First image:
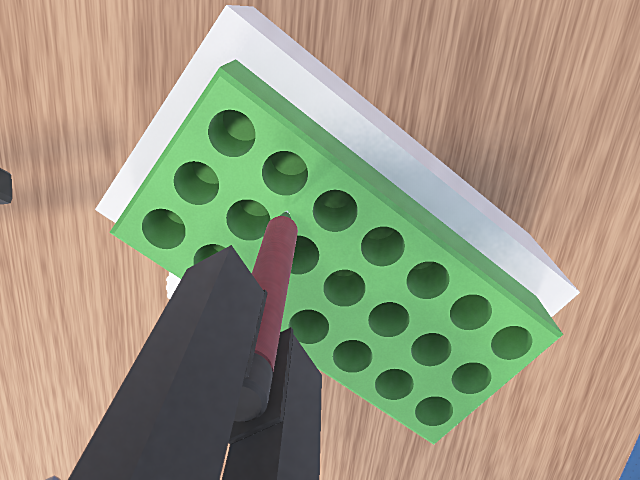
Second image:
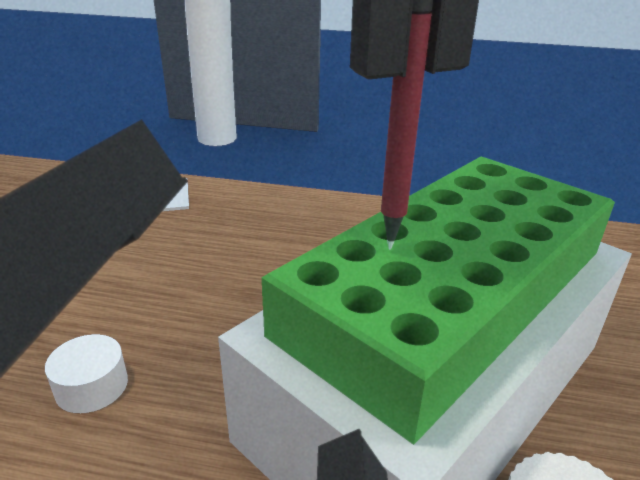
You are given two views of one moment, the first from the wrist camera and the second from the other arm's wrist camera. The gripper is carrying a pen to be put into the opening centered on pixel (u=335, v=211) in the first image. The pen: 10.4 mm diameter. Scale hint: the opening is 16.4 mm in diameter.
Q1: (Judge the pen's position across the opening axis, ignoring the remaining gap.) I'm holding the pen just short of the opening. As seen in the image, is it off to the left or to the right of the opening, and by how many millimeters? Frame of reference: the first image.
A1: To the left, 17.3 mm
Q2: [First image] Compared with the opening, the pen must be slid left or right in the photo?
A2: Right
